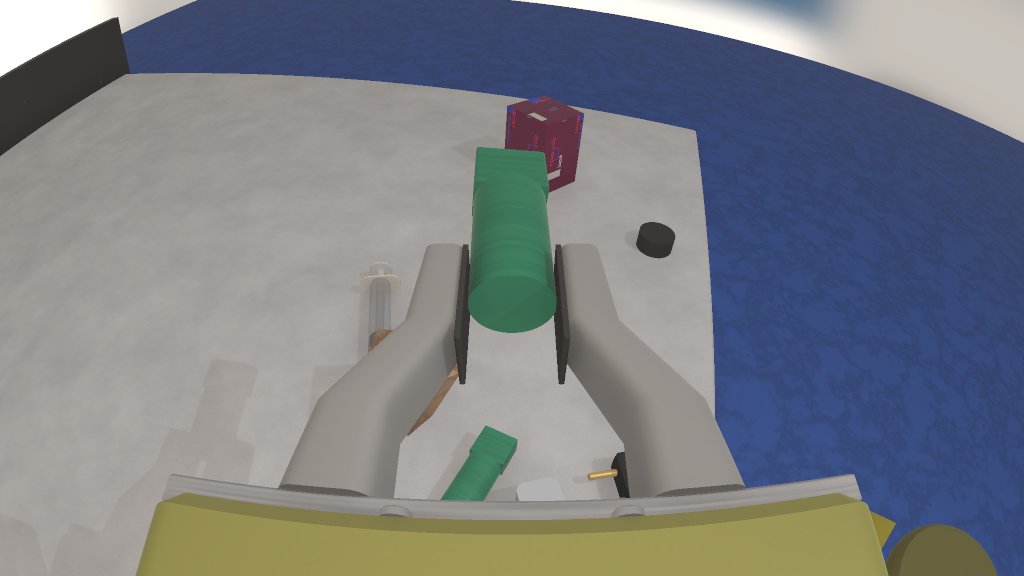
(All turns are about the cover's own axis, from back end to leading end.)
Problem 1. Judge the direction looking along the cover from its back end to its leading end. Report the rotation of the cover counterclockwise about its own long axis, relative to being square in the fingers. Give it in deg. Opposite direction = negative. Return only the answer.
-6.0
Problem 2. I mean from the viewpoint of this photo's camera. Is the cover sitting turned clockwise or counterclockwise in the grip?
Clockwise
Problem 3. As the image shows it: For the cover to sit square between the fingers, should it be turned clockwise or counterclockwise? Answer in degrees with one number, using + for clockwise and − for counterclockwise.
-6.0
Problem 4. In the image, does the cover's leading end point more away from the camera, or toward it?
Away
